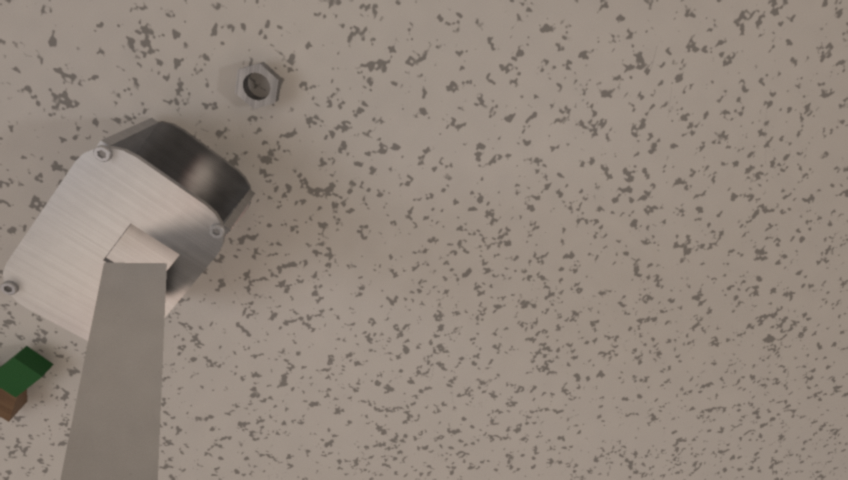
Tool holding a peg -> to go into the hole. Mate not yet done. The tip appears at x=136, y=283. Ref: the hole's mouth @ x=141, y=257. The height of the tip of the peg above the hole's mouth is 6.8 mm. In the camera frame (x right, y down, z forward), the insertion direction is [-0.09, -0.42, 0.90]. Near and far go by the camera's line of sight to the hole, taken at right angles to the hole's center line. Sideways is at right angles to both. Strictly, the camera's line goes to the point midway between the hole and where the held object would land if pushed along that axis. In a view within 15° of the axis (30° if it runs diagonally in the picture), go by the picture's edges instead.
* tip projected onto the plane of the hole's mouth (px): x=144, y=274
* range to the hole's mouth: 21.0 cm
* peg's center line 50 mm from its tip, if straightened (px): x=54, y=373
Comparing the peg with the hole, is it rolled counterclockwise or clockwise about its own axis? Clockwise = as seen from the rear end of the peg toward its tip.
counterclockwise
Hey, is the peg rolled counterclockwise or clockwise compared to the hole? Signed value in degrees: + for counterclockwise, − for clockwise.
+28
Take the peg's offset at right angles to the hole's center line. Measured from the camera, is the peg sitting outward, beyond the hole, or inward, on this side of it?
Outward
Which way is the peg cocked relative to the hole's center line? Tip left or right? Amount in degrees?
left, 20°
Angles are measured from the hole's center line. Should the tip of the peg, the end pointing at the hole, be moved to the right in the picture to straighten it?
Yes
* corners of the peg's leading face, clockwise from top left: x=104, y=261, x=166, y=262, x=165, y=302, x=105, y=303
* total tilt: 21°
